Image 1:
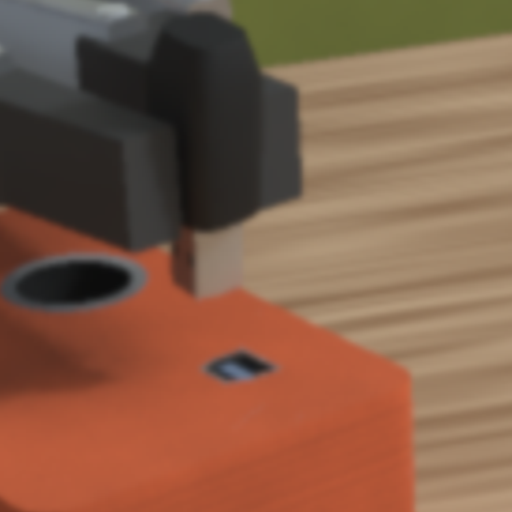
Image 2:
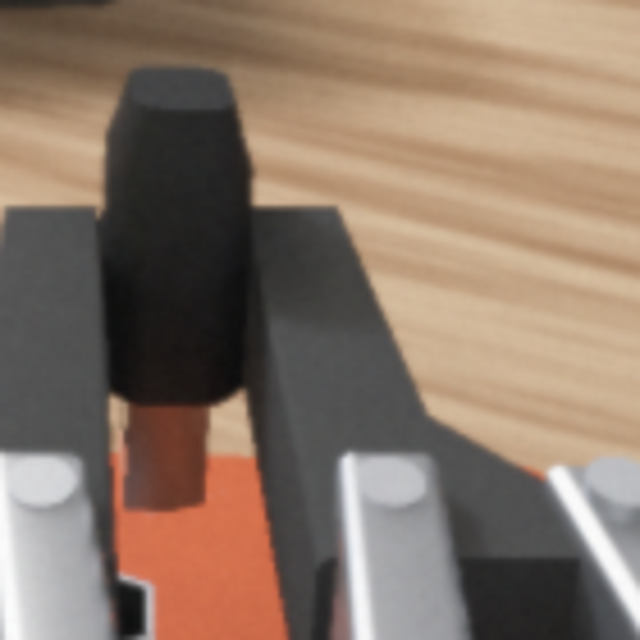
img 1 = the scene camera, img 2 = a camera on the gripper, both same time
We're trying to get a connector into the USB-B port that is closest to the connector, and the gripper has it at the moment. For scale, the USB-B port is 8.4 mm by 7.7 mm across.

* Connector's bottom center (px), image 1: (204, 283)
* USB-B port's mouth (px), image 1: (237, 367)
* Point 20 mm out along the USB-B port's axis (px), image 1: (228, 234)
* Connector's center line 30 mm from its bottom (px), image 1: (203, 84)
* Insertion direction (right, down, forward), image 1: [0.07, 0.87, 0.48]
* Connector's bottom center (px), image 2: (161, 486)
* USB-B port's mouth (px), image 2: (105, 610)
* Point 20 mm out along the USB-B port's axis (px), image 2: (108, 435)
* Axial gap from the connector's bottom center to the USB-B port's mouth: 14.2 mm
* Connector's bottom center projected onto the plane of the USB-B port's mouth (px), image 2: (157, 609)
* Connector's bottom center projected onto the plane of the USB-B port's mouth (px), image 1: (210, 377)
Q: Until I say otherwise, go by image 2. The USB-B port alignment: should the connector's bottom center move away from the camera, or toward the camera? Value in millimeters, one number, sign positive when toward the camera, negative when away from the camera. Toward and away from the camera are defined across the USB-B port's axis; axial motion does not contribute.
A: 0.5
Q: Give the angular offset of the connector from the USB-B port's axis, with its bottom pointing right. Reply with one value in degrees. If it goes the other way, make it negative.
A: -1.1
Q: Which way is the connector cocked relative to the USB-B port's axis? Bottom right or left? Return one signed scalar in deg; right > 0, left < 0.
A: -1.1
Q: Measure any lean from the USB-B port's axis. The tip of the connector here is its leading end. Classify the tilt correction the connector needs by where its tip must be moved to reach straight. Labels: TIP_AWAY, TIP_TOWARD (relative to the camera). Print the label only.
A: TIP_AWAY
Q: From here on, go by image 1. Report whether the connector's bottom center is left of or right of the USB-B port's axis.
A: Left
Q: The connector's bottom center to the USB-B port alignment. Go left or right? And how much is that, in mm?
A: Right, 3.8 mm
